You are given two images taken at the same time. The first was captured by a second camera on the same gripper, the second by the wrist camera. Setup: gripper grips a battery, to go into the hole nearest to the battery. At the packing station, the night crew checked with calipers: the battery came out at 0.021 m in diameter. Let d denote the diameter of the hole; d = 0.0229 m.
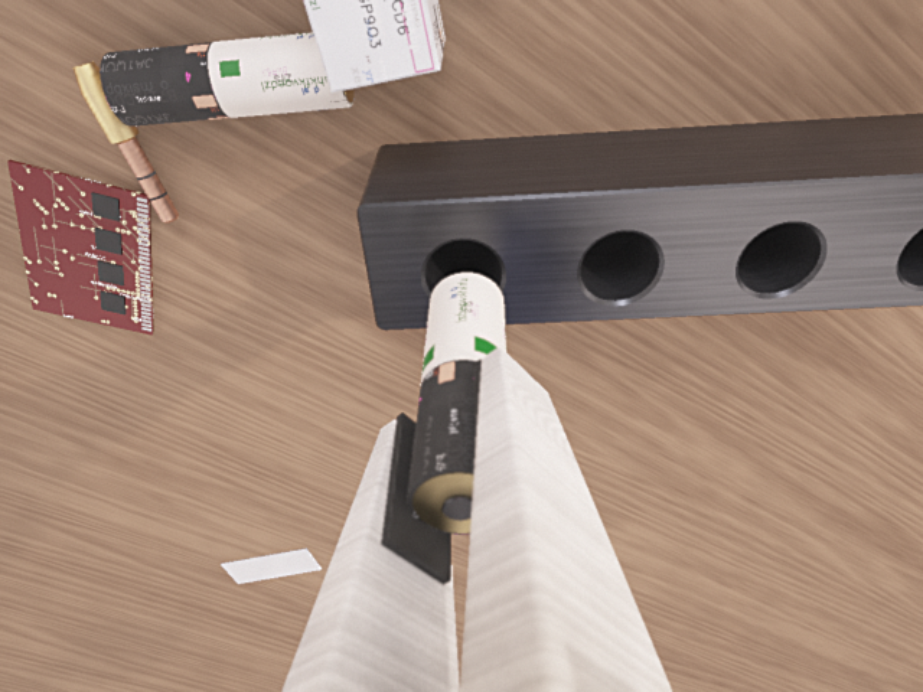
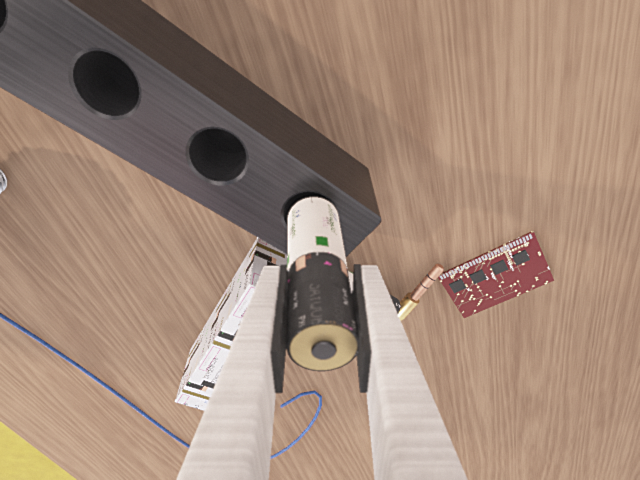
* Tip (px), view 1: (466, 303)
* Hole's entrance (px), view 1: (463, 277)
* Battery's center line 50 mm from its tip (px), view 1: (462, 430)
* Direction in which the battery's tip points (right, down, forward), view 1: [0.03, -0.63, 0.78]
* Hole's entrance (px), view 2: (309, 215)
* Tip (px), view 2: (313, 219)
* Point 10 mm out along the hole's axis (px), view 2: (309, 228)
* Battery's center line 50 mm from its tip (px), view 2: (319, 300)
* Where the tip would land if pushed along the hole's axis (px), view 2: (313, 208)
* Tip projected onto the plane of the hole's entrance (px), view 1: (466, 288)

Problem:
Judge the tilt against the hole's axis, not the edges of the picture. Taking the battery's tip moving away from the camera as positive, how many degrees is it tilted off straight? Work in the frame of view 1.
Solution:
-2°

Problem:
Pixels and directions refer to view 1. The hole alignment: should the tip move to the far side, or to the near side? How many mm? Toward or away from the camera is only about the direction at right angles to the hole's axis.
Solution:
Near side, 3.9 mm

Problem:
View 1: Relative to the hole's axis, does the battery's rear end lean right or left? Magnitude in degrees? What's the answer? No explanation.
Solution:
Left, 1 degree
